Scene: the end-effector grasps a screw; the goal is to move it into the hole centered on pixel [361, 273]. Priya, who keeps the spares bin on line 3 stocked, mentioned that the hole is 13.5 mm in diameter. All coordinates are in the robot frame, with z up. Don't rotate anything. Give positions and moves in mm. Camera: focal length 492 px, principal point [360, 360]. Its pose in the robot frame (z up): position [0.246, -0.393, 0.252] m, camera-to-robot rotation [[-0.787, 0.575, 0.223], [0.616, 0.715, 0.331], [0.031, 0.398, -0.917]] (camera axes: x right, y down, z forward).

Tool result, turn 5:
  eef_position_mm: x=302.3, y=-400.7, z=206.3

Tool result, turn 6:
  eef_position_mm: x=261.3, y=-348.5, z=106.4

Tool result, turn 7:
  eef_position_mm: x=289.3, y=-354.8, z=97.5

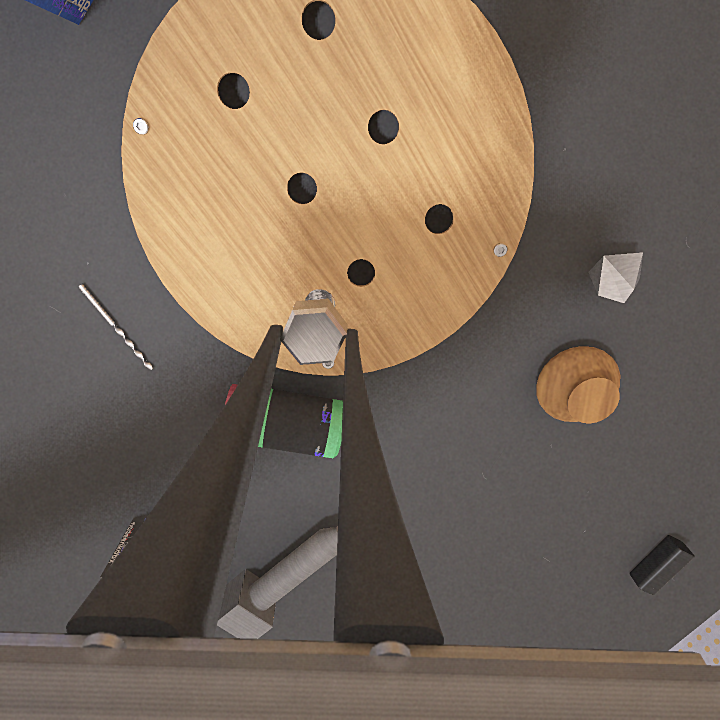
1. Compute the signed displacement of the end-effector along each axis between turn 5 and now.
x=-13.0, y=45.9, z=-108.8
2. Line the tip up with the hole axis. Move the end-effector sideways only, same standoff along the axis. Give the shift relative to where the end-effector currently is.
x=-13.7, y=10.9, z=0.0
